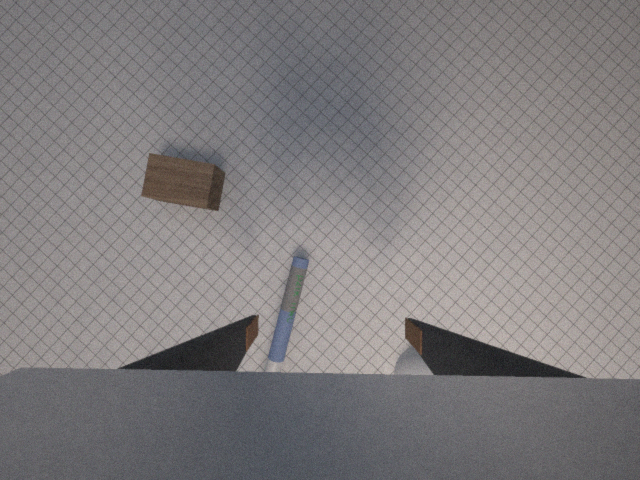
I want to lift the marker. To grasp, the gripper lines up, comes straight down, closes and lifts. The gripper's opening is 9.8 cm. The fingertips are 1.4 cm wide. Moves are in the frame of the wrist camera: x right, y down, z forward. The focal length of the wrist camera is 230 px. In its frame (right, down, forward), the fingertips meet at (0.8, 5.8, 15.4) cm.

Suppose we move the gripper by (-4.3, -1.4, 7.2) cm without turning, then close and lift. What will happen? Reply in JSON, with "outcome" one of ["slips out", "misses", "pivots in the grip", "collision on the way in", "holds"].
{"outcome": "holds"}
